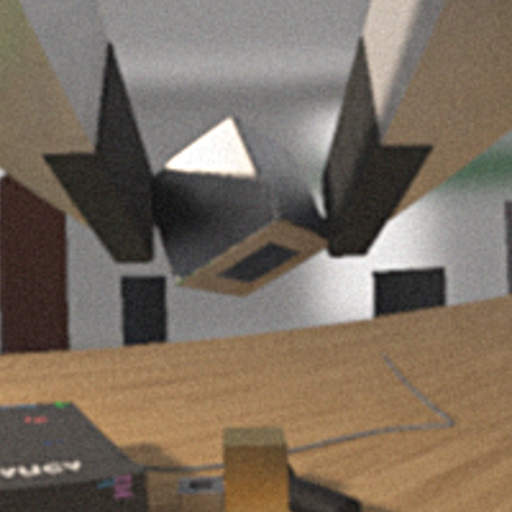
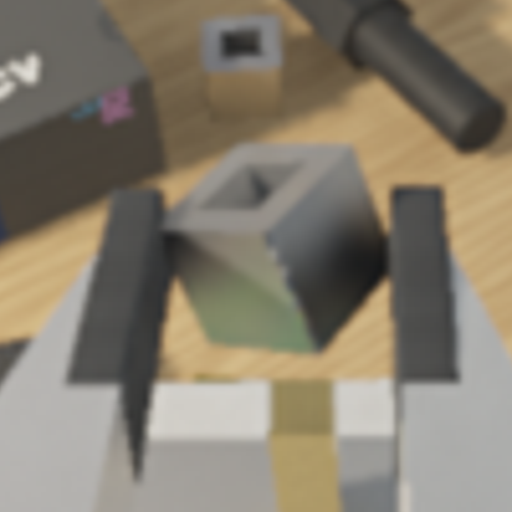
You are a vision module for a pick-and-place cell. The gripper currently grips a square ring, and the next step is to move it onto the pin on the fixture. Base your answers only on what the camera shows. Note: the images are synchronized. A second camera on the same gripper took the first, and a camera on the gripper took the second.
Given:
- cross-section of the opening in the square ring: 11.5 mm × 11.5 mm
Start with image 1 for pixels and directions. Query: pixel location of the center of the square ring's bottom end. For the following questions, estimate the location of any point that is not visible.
[259, 264]

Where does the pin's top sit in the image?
[253, 435]

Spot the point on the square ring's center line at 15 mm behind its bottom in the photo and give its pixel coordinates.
[229, 191]

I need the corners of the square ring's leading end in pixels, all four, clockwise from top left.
[173, 286], [281, 218], [337, 243], [243, 298]

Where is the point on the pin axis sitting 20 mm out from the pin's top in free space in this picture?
[250, 325]

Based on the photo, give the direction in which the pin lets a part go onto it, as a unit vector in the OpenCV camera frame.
[0.03, 0.99, -0.10]

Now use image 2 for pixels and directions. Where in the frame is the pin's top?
[301, 406]

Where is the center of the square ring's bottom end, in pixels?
[304, 305]

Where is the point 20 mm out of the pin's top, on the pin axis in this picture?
[295, 337]

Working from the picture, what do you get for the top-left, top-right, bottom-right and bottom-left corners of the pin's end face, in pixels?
[268, 378], [335, 377], [335, 435], [267, 436]

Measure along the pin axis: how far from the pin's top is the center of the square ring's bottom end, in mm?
30.5 mm

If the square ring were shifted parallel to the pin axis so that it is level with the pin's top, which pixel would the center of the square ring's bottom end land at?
[312, 414]

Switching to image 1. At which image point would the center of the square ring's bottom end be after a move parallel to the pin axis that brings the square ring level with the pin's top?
[264, 437]

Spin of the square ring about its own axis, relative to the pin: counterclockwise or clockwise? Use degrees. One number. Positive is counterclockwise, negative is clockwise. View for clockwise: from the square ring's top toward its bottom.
-30

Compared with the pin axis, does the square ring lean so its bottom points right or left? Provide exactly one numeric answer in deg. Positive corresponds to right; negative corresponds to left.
19

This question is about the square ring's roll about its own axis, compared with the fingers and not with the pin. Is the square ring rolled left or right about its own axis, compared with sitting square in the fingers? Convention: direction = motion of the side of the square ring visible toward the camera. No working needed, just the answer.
Left

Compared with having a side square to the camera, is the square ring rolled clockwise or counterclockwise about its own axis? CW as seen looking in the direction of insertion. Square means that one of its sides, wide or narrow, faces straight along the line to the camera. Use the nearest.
Clockwise

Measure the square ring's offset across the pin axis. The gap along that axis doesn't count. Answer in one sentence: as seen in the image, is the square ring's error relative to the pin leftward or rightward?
Its error is rightward.

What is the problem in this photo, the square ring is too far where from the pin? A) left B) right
B

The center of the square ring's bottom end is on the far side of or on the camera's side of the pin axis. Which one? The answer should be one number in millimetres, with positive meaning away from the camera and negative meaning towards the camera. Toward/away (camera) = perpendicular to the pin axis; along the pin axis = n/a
-1.4

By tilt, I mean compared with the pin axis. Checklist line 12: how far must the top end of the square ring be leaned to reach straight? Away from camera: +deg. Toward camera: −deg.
-22°

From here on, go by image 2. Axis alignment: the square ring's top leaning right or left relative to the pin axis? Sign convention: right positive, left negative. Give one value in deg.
-17

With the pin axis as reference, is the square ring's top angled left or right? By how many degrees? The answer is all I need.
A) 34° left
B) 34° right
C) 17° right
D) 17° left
D

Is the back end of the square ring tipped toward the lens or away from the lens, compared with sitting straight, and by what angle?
Away from the lens, 24°

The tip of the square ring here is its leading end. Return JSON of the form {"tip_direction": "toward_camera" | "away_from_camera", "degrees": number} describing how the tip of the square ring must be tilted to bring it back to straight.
{"tip_direction": "away_from_camera", "degrees": 24}
